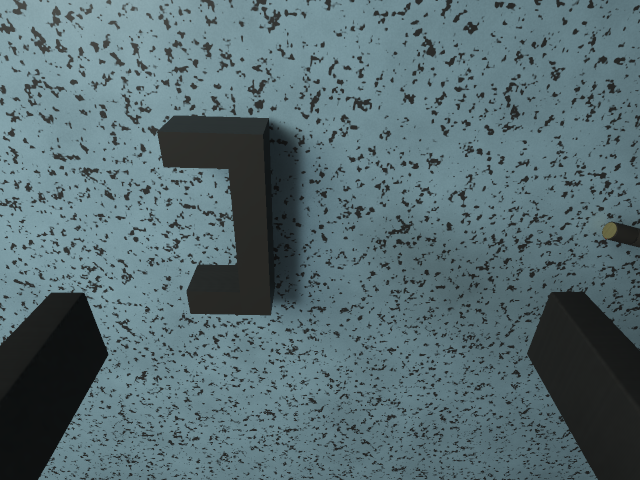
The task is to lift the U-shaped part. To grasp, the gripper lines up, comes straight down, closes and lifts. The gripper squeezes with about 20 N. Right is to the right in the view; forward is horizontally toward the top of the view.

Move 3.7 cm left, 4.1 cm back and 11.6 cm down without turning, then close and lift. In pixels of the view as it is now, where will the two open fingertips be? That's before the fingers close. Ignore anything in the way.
[148, 228] and [350, 228]

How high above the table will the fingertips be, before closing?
1.6 cm

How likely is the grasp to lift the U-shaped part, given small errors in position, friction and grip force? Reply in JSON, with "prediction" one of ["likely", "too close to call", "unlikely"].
{"prediction": "likely"}

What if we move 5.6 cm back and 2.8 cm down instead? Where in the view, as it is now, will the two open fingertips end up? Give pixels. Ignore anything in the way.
[174, 383] and [462, 382]

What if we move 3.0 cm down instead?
[142, 255] and [493, 255]
